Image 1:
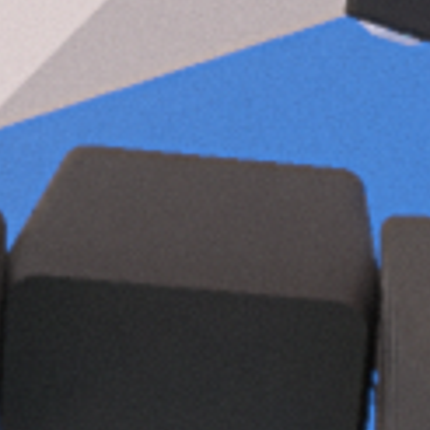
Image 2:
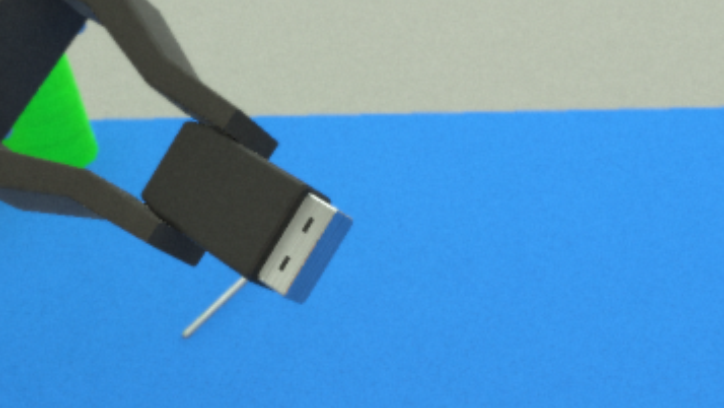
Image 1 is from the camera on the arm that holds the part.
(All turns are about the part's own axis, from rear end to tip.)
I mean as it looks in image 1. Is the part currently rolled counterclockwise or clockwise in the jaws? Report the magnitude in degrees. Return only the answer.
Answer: 4° clockwise
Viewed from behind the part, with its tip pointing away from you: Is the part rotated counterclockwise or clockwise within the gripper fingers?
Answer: Clockwise
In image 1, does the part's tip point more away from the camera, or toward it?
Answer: Away
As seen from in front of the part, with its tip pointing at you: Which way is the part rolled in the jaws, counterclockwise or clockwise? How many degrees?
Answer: 4° counterclockwise
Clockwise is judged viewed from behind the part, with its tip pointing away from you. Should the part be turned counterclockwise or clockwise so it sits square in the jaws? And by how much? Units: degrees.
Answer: 4° counterclockwise
